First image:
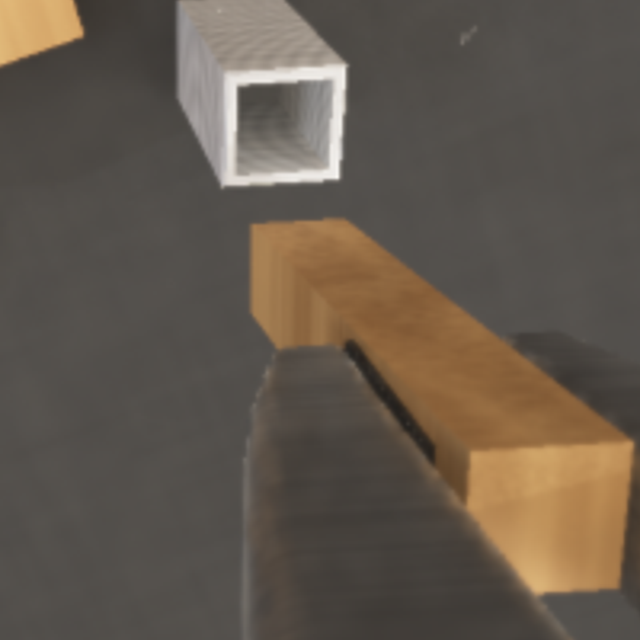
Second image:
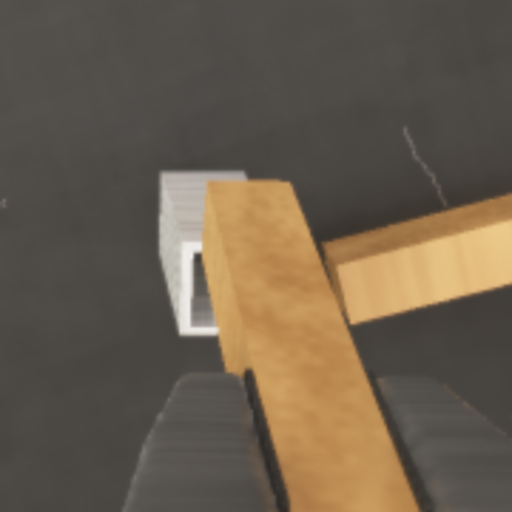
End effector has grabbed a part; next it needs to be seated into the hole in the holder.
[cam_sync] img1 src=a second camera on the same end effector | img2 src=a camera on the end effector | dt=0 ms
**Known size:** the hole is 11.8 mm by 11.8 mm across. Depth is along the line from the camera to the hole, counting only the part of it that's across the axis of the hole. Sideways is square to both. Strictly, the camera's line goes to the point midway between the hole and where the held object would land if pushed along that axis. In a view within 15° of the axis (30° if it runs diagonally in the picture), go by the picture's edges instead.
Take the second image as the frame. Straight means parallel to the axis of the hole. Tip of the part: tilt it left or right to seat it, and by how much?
Left by 5°
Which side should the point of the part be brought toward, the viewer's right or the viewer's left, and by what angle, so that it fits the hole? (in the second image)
The viewer's left, 5°
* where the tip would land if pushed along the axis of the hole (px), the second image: [234, 196]
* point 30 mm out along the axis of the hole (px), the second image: [267, 381]
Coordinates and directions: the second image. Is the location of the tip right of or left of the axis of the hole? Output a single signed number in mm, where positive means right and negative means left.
5.8
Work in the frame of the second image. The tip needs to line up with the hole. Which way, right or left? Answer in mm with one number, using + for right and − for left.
-5.8
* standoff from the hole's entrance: 9.5 mm
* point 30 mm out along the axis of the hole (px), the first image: [350, 223]
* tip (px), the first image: [297, 266]
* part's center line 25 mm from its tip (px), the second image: [274, 319]
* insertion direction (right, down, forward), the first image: [-0.03, -0.46, 0.89]
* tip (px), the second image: [244, 217]
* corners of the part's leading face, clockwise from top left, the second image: [206, 179], [289, 181], [281, 253], [201, 252]
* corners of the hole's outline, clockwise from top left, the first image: [237, 84], [334, 78], [328, 170], [234, 176]
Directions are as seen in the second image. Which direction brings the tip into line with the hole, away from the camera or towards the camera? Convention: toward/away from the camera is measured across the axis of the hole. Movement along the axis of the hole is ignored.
away
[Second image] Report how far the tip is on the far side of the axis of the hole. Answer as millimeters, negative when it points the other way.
-13.2
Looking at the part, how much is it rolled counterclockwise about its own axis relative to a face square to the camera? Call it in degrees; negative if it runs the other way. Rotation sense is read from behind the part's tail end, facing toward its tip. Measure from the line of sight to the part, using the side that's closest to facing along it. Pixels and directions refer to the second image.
-19
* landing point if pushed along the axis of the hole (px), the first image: [280, 235]
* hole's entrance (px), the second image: [231, 289]
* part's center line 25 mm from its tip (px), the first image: [357, 327]
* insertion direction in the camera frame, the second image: [0.00, -0.23, 0.97]
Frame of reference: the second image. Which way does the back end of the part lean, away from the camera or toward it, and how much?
Away from the camera, 9 degrees.
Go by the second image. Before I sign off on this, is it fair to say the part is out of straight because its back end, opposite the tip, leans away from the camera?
Yes
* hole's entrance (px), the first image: [283, 128]
